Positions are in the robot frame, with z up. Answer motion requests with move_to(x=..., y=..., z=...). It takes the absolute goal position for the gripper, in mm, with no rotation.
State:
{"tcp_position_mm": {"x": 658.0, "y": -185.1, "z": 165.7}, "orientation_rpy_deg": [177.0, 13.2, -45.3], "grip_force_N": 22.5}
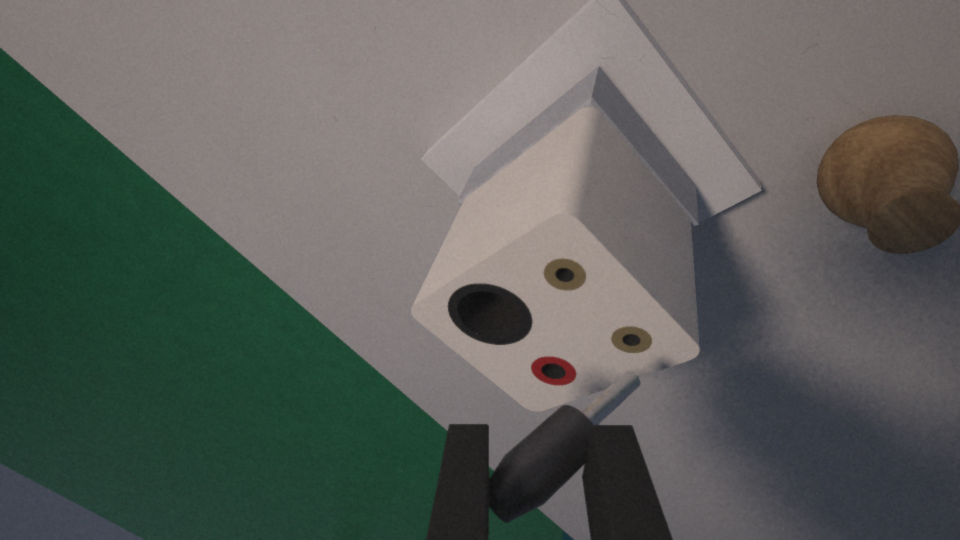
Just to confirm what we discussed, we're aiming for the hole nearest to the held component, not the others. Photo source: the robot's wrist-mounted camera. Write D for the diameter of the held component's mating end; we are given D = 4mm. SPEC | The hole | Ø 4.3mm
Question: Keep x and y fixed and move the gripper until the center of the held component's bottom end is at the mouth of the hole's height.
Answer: move_to(x=658.0, y=-185.1, z=150.0)
